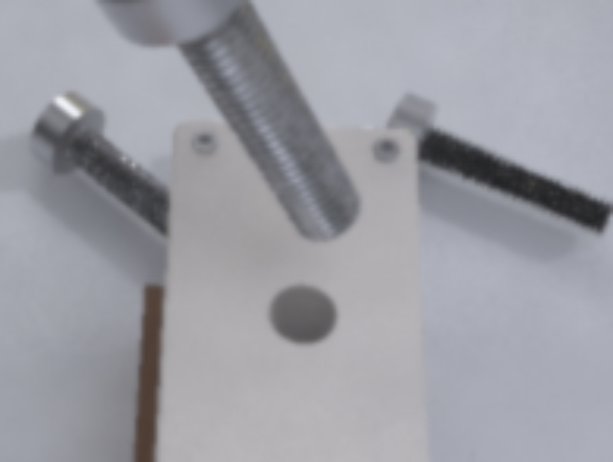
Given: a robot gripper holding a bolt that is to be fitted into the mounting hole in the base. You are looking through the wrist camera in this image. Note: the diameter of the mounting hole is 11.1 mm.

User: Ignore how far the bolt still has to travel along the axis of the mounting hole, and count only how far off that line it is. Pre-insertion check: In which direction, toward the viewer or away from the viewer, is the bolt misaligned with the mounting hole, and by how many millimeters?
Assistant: Toward the viewer, 1.8 mm
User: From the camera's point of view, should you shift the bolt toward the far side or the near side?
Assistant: The far side
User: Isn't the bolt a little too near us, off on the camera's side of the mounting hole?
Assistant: Yes
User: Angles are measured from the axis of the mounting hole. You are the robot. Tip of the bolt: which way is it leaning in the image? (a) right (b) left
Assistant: a
